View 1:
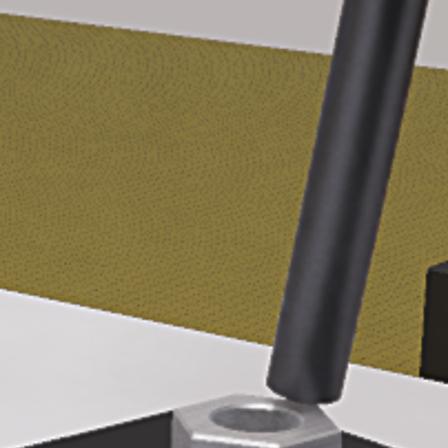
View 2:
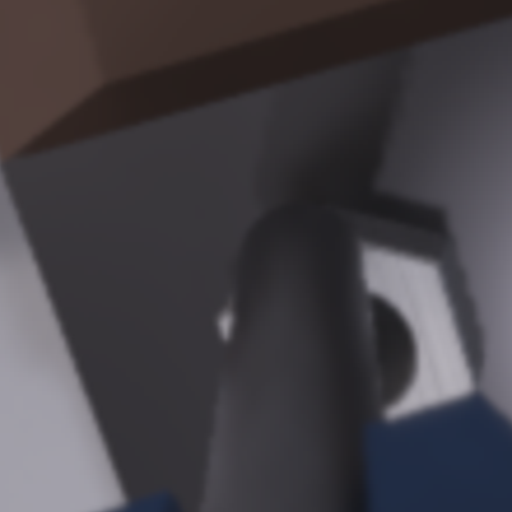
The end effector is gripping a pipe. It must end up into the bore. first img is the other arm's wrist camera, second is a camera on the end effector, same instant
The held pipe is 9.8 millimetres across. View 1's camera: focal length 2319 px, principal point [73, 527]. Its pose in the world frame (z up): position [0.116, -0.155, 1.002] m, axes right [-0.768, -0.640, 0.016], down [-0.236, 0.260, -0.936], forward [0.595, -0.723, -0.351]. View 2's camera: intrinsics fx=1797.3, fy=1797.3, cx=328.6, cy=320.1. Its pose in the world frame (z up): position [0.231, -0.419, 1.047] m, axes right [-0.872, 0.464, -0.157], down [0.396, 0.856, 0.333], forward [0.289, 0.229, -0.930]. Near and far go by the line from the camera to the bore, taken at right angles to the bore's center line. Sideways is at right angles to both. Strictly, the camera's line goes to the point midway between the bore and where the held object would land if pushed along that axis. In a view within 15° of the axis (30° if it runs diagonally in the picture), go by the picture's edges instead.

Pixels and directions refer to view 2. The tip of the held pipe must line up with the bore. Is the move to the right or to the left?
Right

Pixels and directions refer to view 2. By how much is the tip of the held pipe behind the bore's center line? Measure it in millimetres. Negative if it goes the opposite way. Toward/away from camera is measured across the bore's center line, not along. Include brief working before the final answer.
View 2: leading end at [301, 263], bore at [346, 354]
View 1: leading end at [303, 388], bore at [256, 418]
Let g be the gap along the axis, d the offset away from view 2's camera, and s the offset to the right in view 2
s ≈ -6.4 mm
In view 2 it looks -5.2 mm out along the axis: 0.38 g + 0.92 d + 0.05 s = -5.2
In view 1 it looks 4.1 mm out along the axis: 0.95 g - 0.01 d - 0.3 s = 4.1
Solving: g = 2.2 mm, d = -6.2 mm
Answer: -6.2

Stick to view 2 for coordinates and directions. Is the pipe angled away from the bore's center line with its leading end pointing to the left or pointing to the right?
Left

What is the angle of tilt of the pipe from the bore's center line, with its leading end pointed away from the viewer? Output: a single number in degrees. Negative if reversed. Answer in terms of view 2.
+8
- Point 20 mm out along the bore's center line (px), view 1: [263, 262]
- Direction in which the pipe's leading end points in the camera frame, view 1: [-0.14, 0.87, 0.47]
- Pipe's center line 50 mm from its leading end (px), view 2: [300, 499]
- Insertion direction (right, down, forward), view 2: [0.16, -0.33, 0.93]
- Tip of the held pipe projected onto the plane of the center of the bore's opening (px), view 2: [305, 255]
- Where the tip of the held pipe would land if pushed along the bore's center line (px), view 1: [302, 404]
